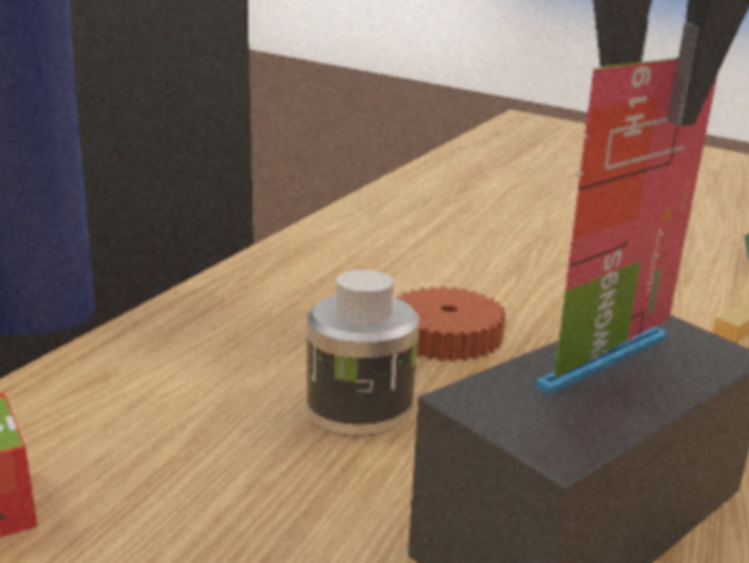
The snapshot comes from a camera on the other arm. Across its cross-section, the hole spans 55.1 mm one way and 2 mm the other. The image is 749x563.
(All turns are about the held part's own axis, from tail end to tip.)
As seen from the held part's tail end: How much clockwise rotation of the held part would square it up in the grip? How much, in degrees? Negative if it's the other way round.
26
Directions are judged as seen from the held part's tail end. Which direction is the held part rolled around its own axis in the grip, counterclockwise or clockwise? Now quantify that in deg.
Counterclockwise, 26 degrees
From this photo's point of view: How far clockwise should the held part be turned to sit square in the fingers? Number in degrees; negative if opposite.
26
